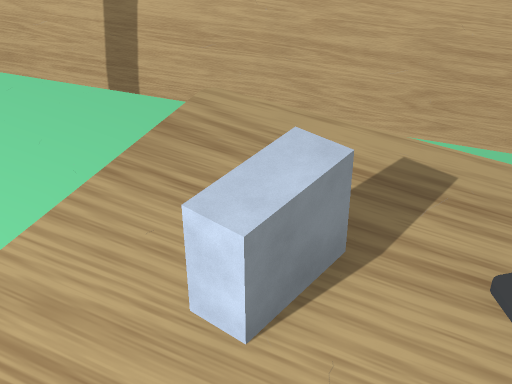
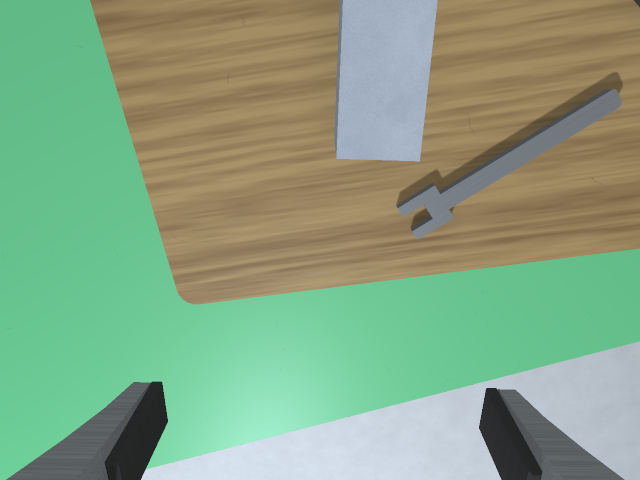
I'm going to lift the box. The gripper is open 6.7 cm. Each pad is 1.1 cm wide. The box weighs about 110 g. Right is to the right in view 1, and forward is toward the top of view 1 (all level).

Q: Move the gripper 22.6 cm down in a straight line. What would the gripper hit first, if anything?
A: Nothing
